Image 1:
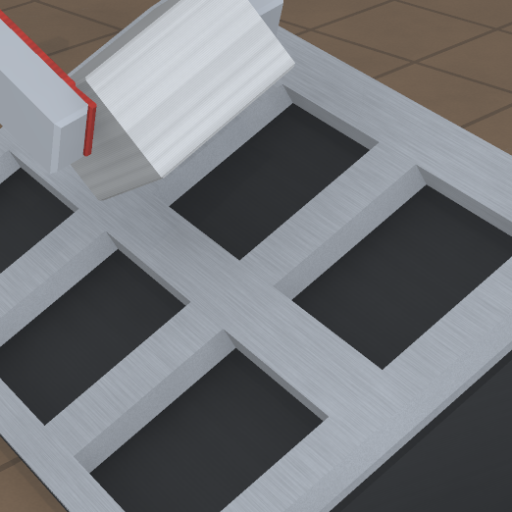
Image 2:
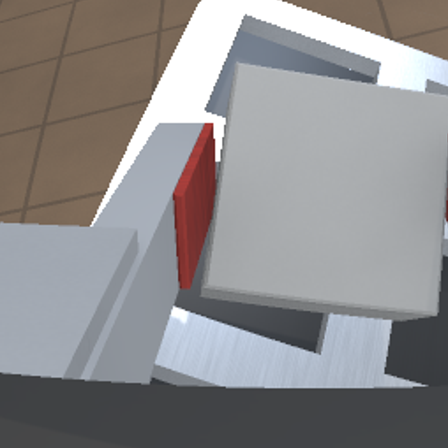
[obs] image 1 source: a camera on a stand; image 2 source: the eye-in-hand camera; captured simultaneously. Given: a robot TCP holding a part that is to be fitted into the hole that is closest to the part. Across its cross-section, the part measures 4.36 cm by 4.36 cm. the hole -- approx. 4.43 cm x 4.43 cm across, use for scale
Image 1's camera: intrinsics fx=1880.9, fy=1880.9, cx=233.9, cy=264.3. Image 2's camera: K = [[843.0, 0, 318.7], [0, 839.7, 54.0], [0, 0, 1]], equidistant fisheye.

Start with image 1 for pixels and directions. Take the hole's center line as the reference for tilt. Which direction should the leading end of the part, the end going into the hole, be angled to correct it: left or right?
left
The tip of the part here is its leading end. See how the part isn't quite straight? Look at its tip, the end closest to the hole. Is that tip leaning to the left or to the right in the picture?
Right
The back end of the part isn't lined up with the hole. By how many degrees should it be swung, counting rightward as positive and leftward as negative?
+6°
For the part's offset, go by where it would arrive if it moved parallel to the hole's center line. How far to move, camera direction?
2.6 mm away from the camera.
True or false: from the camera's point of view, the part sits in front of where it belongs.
True
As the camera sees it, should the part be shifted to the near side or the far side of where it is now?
the far side
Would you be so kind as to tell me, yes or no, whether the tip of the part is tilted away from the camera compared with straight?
No
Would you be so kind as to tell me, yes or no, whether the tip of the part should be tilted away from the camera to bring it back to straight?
Yes
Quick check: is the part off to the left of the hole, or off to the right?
It's off to the left.
